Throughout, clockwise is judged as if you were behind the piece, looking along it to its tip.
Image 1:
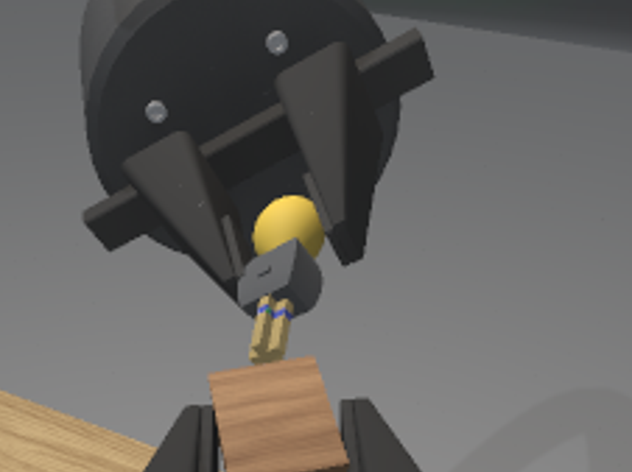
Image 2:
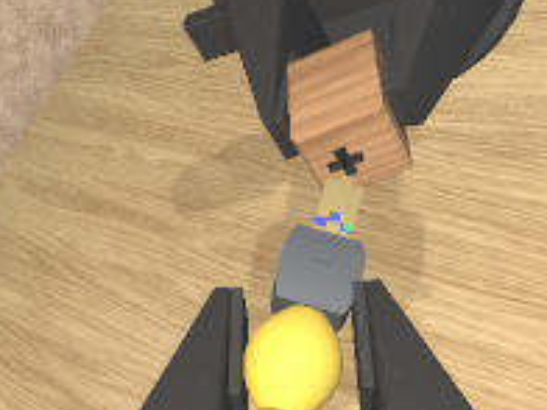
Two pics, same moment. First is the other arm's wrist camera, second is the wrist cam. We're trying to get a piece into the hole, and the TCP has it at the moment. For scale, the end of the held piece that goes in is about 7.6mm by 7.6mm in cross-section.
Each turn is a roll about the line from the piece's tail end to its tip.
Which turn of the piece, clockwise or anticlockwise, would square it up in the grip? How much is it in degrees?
anticlockwise, 10°

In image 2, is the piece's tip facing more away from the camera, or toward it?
away
